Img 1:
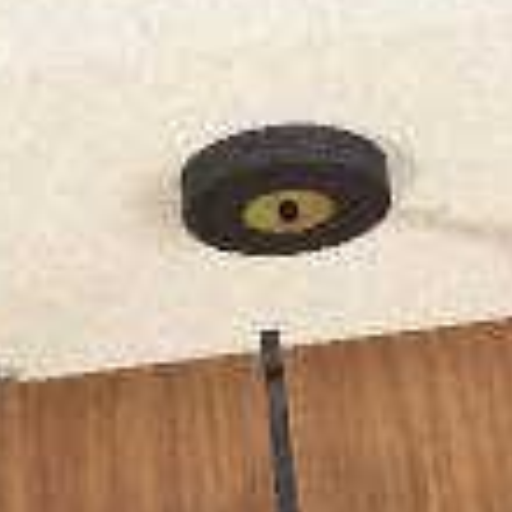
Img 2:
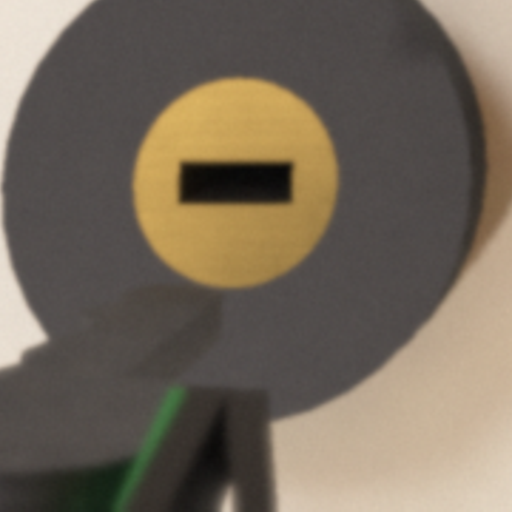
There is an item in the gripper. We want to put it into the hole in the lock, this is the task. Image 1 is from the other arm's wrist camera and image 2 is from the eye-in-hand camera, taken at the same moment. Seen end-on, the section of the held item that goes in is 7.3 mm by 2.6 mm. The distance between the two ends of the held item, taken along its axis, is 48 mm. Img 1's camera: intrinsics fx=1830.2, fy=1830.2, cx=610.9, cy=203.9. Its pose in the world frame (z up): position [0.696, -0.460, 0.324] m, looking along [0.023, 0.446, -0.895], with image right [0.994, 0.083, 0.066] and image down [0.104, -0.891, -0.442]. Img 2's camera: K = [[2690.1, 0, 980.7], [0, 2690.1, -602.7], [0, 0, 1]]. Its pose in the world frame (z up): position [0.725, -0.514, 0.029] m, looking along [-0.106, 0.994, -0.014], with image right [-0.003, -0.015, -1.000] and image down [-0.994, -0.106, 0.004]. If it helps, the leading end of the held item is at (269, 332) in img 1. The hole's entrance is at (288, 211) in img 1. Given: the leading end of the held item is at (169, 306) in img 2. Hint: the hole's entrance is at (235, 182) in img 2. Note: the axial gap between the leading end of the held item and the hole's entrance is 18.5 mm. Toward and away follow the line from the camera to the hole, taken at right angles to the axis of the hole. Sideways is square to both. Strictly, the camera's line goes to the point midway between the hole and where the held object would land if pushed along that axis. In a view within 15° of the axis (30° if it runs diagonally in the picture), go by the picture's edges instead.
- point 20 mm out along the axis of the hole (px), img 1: (301, 334)
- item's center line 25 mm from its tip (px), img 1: (286, 499)
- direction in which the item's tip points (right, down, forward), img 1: [-0.17, -0.91, 0.38]
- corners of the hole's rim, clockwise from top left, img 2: (179, 161), (294, 160), (292, 203), (177, 204)
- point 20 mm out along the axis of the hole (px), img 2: (146, 231)
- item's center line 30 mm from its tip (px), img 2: (20, 421)
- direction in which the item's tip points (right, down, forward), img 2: [-0.06, 0.15, 0.99]
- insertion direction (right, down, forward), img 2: [-0.01, 0.15, 0.99]
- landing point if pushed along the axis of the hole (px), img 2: (249, 253)
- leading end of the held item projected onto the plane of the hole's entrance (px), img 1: (258, 218)
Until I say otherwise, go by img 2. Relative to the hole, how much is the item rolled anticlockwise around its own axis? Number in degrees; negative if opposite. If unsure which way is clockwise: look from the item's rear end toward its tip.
-1
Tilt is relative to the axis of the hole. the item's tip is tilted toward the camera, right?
no
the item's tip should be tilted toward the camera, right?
yes
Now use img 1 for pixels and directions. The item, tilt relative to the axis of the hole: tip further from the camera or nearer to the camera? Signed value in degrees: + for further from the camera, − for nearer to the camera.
-3
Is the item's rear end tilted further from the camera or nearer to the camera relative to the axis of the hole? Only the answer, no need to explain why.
further
